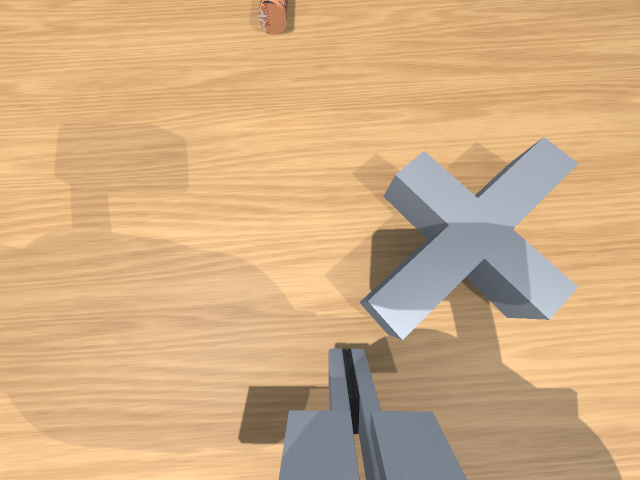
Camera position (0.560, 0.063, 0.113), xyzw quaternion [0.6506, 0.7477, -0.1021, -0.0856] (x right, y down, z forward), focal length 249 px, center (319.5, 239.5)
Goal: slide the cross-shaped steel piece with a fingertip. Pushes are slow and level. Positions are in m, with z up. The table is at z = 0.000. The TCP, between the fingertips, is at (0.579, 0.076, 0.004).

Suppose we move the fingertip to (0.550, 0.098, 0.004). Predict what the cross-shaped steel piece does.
It slides along with almost no turn.

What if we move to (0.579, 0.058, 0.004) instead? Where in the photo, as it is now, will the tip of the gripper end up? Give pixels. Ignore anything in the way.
(300, 355)
